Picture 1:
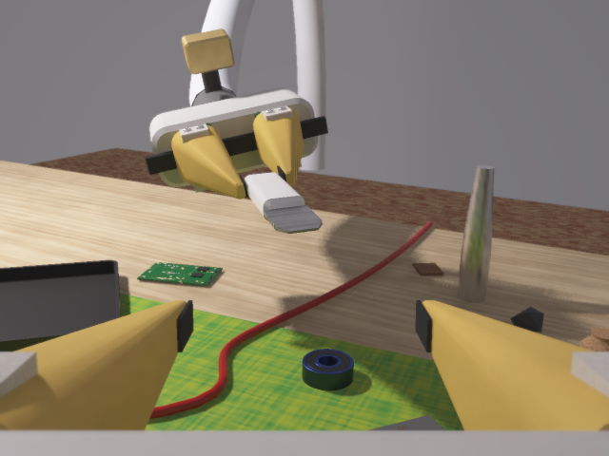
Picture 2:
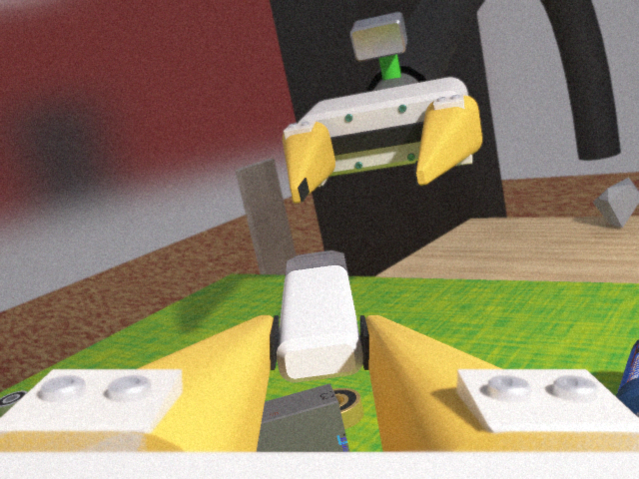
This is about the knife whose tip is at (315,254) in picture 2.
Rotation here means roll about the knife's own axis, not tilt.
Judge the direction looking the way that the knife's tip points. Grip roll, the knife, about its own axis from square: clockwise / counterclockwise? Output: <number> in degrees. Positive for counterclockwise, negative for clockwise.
+8
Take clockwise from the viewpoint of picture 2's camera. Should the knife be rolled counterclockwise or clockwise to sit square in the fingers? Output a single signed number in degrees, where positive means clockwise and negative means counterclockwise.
+8
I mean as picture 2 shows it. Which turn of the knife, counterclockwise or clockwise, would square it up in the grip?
Clockwise
